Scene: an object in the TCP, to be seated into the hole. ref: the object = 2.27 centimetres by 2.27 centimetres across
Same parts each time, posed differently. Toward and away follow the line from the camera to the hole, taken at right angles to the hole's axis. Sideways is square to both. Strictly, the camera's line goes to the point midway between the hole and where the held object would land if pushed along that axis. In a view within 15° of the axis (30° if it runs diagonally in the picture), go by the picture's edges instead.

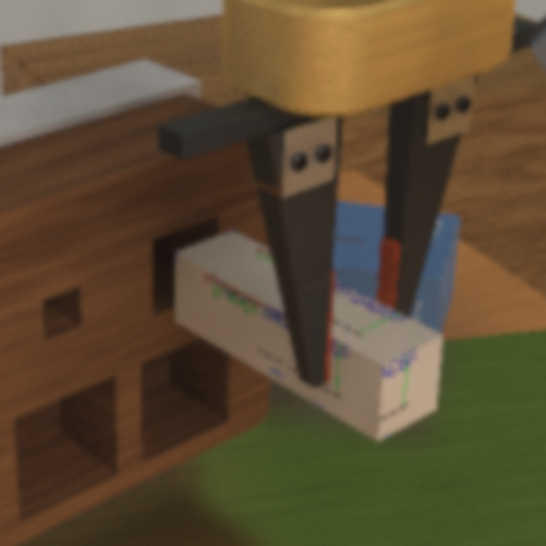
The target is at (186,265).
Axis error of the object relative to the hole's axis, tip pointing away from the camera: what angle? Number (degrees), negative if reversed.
0
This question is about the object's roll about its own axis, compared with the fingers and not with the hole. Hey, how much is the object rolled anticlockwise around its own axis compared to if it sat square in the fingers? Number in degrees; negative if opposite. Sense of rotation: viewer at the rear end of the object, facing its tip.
0
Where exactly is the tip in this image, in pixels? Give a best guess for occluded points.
(204,275)
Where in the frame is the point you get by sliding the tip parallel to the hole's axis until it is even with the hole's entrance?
(186,265)
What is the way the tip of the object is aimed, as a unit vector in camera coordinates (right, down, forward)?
[-0.65, -0.32, 0.69]

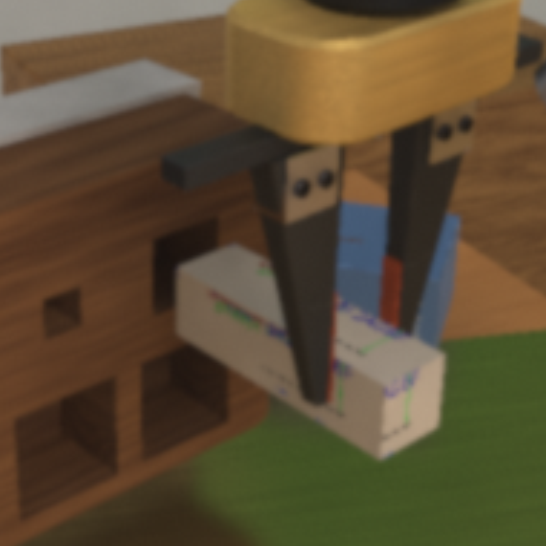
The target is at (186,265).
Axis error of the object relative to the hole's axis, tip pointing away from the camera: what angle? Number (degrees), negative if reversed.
-1
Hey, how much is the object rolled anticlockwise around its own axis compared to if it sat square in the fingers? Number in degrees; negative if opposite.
0
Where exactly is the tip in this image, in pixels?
(206,288)
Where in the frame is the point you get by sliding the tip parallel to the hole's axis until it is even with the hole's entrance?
(185,277)
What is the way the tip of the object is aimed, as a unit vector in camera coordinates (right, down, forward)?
[-0.65, -0.33, 0.68]

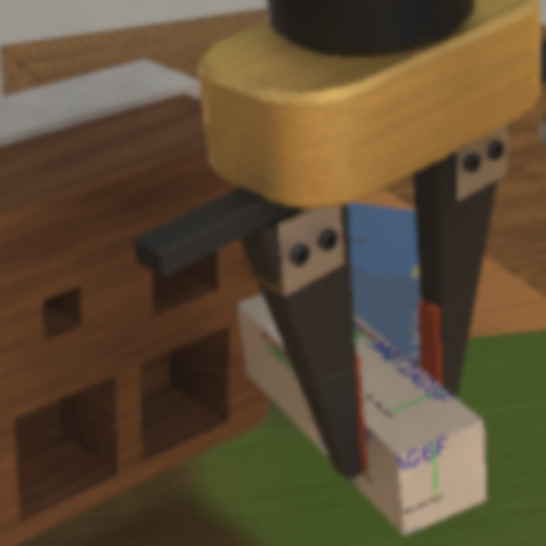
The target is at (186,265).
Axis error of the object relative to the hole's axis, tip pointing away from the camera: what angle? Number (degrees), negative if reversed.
13
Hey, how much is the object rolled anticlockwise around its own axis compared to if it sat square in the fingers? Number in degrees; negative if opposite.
0
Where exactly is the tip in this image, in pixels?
(278,325)
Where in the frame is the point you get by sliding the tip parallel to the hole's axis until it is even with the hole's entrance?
(176,269)
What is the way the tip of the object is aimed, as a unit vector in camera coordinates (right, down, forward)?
[-0.42, -0.36, 0.84]

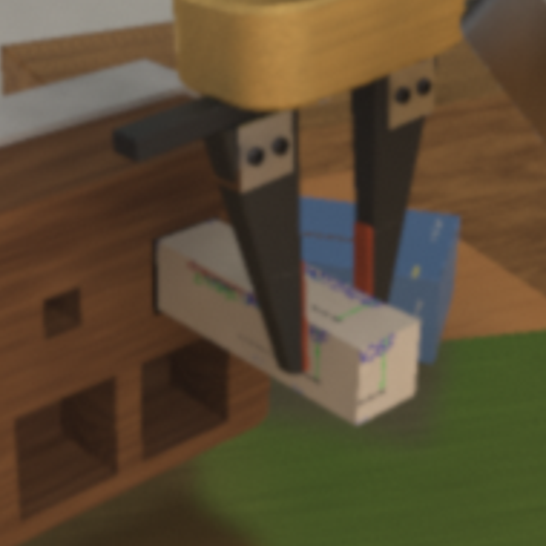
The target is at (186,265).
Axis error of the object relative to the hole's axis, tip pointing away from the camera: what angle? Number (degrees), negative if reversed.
0
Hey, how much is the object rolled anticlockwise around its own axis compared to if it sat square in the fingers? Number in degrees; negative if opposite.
-3
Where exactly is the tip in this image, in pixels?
(186,263)
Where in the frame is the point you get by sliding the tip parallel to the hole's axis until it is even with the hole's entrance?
(185,262)
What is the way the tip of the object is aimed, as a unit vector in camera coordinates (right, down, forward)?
[-0.65, -0.32, 0.68]

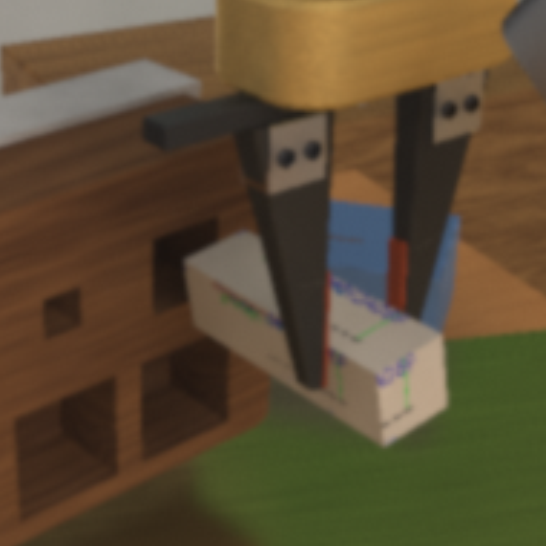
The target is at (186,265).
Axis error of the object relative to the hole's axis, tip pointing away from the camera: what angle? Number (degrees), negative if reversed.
4
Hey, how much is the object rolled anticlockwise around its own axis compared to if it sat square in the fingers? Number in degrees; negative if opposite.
9
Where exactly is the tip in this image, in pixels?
(219,277)
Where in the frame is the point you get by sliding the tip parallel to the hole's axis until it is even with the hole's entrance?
(192,263)
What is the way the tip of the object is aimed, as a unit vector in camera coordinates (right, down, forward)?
[-0.59, -0.31, 0.74]

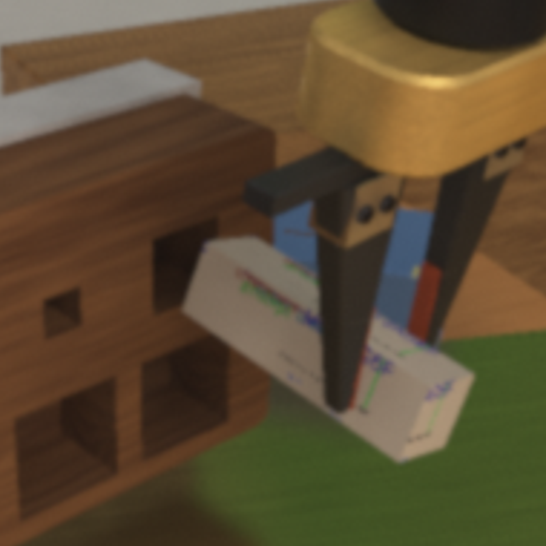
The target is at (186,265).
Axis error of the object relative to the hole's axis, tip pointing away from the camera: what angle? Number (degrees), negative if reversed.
-9
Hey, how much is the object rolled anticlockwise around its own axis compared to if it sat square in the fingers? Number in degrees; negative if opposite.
-16
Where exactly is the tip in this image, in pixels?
(218,273)
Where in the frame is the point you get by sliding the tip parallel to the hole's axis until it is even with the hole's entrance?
(189,257)
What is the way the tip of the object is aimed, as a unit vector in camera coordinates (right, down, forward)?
[-0.70, -0.44, 0.57]

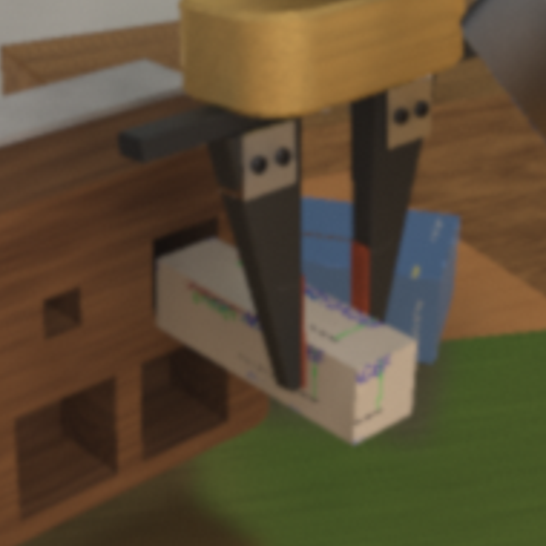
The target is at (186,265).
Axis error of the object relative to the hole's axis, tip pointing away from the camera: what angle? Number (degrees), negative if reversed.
0
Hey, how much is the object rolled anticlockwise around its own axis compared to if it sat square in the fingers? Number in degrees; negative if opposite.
0
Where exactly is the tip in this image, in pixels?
(185,281)
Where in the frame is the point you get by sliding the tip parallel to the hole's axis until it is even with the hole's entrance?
(185,281)
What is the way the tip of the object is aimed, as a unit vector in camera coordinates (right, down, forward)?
[-0.65, -0.32, 0.69]

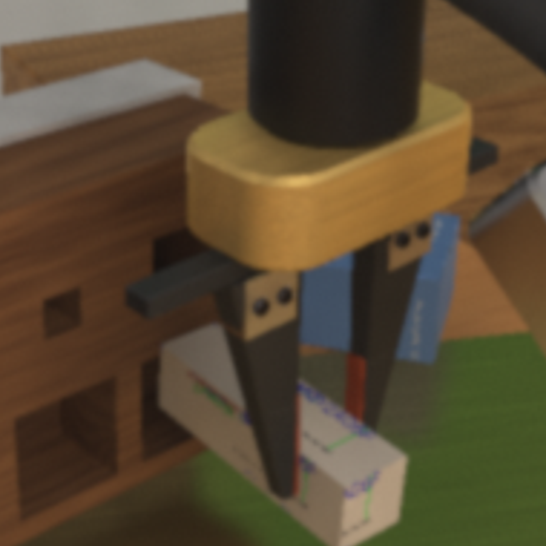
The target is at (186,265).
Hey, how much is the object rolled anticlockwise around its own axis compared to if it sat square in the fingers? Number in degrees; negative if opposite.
-1
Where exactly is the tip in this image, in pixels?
(189,363)
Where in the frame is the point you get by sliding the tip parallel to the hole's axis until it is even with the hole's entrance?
(185,360)
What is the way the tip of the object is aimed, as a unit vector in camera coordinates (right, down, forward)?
[-0.62, -0.39, 0.69]
